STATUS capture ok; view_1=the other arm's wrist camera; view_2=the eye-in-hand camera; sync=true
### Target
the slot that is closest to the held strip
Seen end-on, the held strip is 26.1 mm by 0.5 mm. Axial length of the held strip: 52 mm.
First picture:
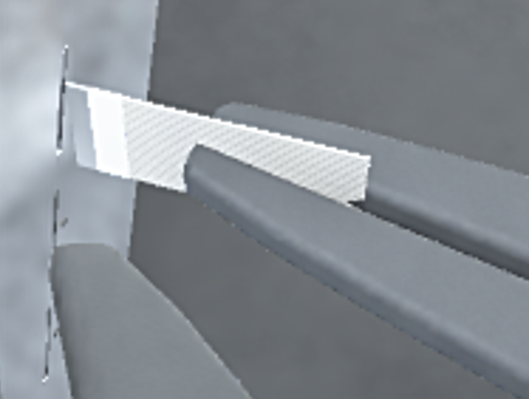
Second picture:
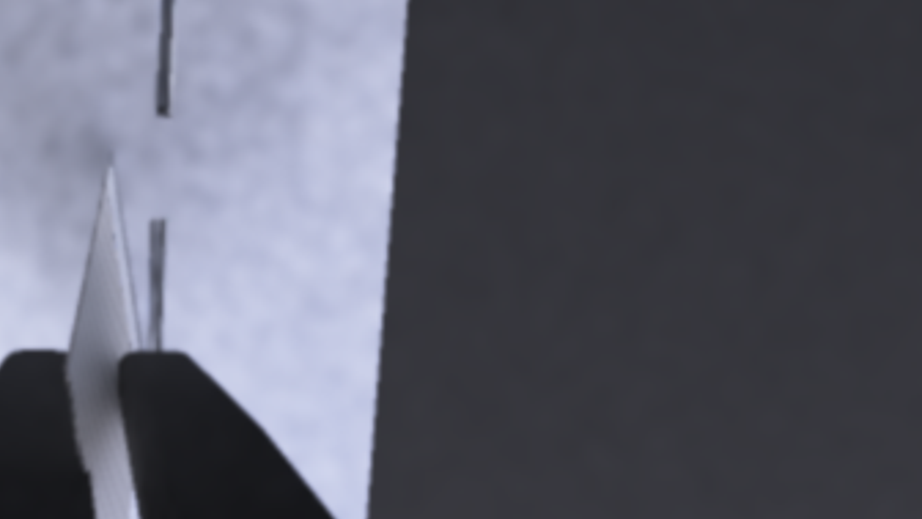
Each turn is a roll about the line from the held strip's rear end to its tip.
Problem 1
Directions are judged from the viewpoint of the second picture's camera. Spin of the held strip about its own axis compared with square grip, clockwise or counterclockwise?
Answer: Counterclockwise

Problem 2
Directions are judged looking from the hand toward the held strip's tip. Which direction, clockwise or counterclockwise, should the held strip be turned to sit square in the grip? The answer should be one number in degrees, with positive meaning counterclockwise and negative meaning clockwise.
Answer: -10.0

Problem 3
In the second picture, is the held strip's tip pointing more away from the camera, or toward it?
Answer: Away
